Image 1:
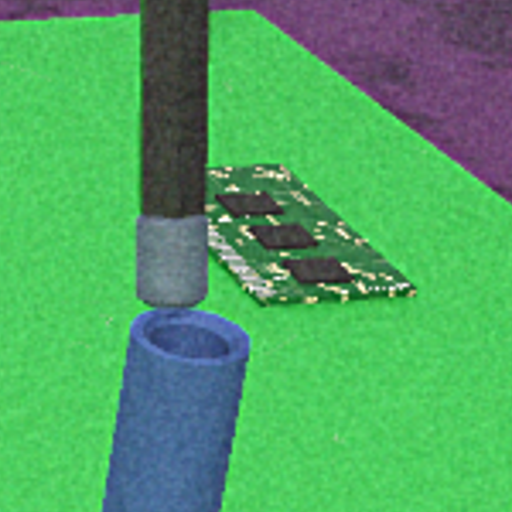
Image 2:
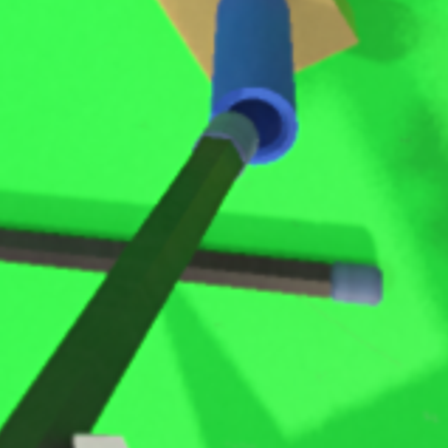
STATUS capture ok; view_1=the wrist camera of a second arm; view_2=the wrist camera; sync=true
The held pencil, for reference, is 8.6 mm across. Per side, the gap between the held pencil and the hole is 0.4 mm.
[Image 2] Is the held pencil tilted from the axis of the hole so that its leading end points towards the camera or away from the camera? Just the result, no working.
away
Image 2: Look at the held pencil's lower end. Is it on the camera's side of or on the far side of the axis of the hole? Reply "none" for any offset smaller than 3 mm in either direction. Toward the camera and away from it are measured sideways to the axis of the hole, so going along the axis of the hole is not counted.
none
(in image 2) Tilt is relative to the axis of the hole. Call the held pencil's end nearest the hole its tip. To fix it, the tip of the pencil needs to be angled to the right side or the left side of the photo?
It needs to be angled to the left side.
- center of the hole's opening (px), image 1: [190, 335]
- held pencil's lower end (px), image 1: [170, 302]
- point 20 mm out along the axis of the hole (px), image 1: [216, 183]
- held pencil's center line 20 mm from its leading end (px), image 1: [173, 137]
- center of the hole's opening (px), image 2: [253, 126]
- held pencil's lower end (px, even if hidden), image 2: [233, 135]
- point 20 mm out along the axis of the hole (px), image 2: [253, 195]
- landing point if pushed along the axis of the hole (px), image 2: [233, 124]
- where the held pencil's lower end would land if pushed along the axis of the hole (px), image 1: [166, 326]
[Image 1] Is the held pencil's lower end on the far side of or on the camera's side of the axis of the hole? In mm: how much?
1 mm to the far side
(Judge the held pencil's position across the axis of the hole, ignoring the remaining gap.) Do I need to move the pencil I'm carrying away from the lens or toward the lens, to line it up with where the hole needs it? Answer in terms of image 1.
I need to move it toward the lens.
